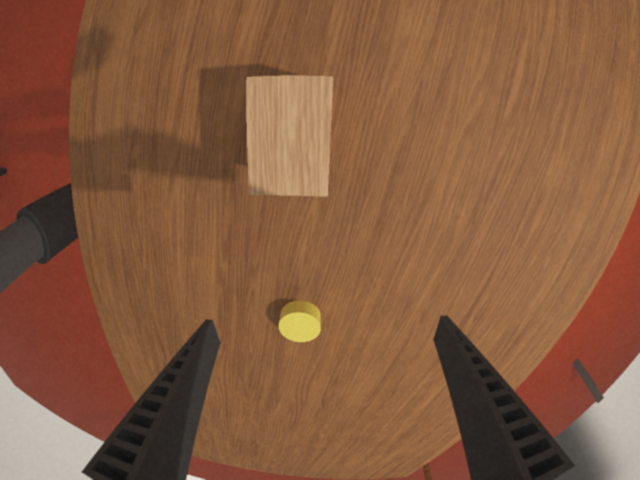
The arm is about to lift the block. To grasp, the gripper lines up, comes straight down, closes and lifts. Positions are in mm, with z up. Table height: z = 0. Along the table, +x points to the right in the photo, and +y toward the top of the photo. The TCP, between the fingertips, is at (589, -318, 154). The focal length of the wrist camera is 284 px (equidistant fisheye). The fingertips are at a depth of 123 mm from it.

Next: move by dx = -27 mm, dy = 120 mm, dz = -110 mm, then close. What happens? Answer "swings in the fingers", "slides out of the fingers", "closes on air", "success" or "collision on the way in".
success

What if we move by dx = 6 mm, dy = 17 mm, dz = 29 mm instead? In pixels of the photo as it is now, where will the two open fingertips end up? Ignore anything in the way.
(199, 355) and (483, 346)

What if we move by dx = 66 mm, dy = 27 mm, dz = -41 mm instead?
(352, 241) and (516, 237)

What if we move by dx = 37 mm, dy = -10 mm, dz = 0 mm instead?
(293, 350) and (492, 334)

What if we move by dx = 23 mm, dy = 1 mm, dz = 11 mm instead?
(259, 351) and (487, 338)
